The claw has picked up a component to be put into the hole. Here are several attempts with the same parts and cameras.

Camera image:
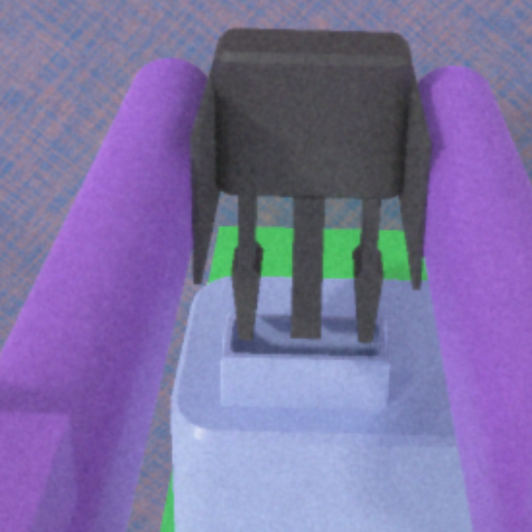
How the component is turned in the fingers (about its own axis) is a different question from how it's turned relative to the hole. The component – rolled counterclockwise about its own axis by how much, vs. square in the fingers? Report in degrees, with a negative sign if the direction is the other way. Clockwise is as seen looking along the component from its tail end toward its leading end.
0

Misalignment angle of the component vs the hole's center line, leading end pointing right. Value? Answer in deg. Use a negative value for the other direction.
0

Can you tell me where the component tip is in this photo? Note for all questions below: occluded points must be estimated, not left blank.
(305,324)

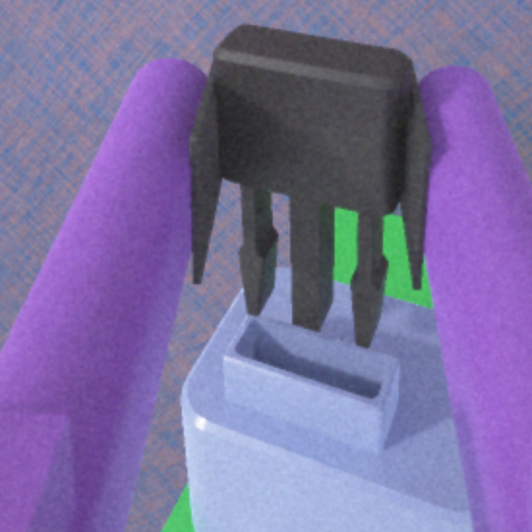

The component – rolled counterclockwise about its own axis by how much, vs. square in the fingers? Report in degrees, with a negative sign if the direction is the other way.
-19

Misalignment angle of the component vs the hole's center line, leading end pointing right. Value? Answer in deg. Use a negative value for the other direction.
0

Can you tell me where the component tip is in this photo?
(313,314)

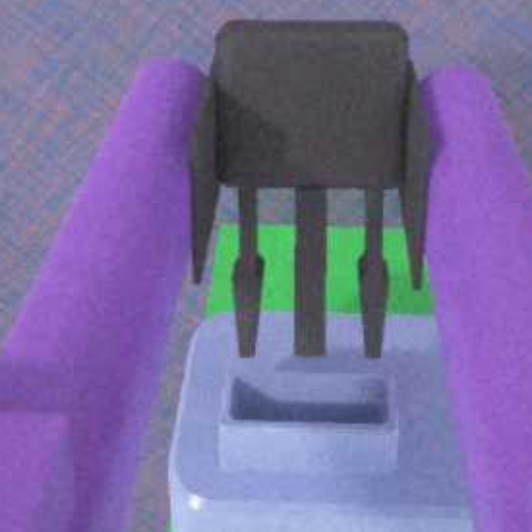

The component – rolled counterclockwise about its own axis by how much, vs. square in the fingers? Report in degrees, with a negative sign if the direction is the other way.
0

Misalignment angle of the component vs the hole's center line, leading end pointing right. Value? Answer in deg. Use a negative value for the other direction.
1

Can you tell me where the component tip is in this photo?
(310,344)

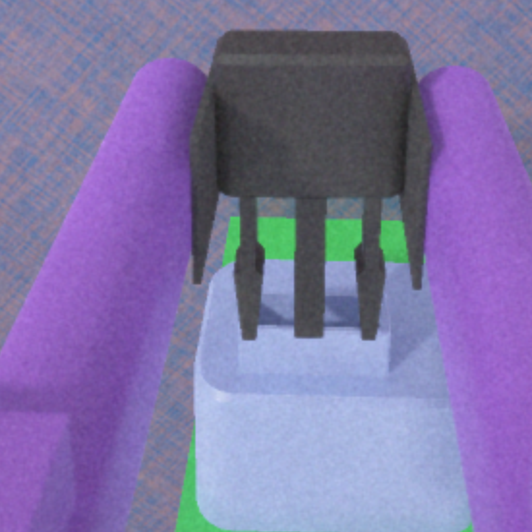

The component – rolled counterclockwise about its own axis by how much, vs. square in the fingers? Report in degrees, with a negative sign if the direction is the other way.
1

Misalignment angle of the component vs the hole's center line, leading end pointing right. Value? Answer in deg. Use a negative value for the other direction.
1

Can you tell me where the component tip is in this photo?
(308,323)

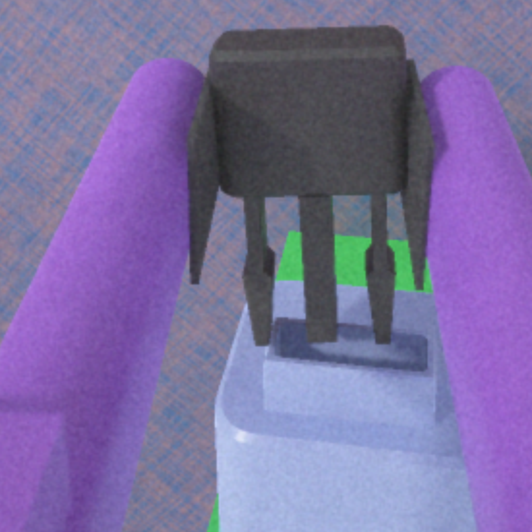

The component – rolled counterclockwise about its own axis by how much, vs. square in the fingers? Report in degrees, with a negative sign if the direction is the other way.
-2

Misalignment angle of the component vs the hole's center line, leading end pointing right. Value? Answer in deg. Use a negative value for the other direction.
3

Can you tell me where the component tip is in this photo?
(322,328)

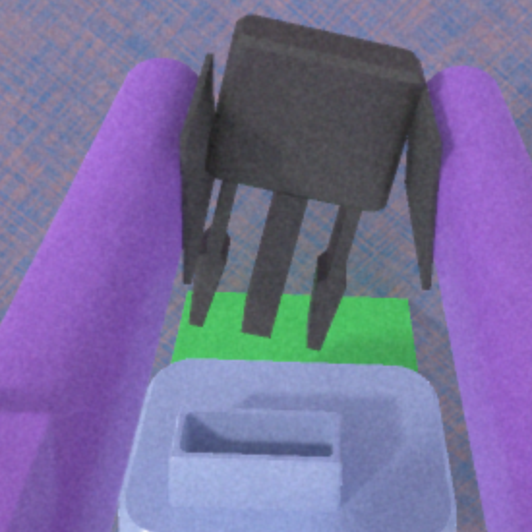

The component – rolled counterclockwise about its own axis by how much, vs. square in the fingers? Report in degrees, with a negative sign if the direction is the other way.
0

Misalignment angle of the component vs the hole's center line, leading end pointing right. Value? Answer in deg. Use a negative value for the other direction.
-11

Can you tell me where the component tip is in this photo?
(256,321)

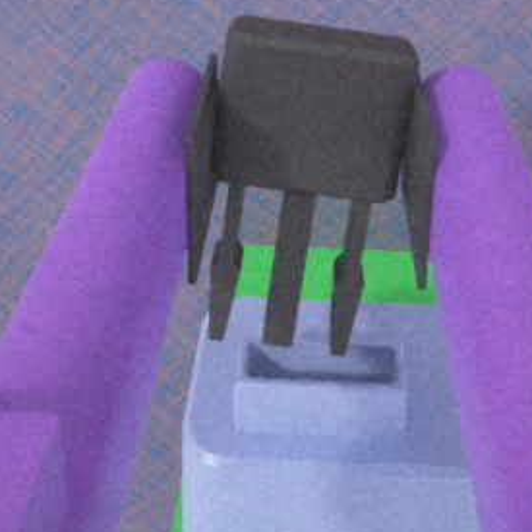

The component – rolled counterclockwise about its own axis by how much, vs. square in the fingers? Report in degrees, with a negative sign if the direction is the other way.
0

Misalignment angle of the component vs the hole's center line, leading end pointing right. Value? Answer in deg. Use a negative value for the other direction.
-6

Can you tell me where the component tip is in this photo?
(277,332)

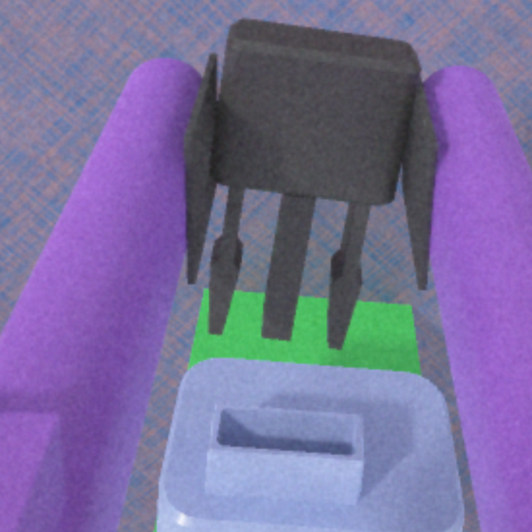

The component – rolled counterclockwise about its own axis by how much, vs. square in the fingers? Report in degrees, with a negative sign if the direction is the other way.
1

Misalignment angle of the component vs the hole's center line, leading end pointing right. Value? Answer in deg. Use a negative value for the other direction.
-4

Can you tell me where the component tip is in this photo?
(276,325)
